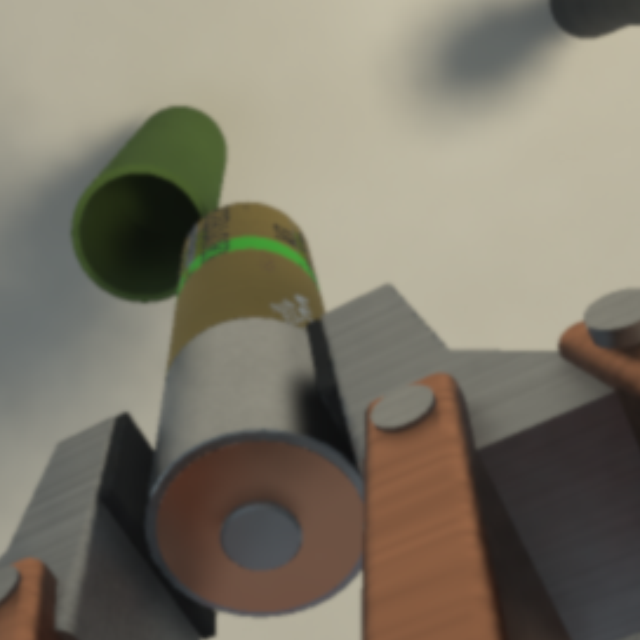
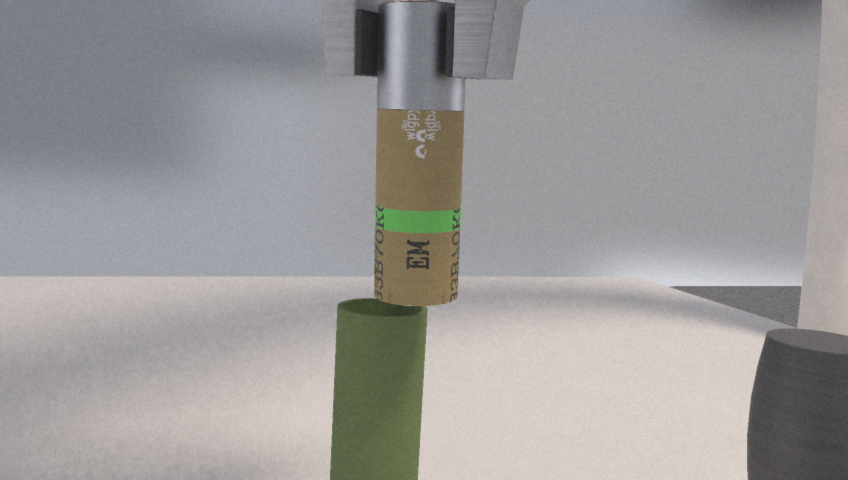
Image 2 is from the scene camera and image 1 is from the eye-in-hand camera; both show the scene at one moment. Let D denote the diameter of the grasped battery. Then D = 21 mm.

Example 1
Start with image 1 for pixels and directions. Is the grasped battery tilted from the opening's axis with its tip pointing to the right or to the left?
left
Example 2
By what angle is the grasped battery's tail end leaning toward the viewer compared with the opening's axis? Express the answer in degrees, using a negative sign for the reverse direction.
-3
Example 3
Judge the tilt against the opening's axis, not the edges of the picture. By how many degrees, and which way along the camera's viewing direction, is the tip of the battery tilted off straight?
3° toward the camera
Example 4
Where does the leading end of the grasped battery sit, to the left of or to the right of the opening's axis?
right
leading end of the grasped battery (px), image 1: (246, 263)
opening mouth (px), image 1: (141, 235)
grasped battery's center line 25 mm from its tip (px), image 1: (249, 325)
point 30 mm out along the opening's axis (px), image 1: (114, 291)
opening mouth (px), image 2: (382, 306)
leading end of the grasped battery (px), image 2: (415, 296)
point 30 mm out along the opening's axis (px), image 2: (388, 196)
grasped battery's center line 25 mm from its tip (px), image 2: (418, 196)
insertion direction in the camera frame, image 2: [-0.06, 0.99, 0.12]
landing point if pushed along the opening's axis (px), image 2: (414, 322)
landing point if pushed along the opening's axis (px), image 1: (246, 252)
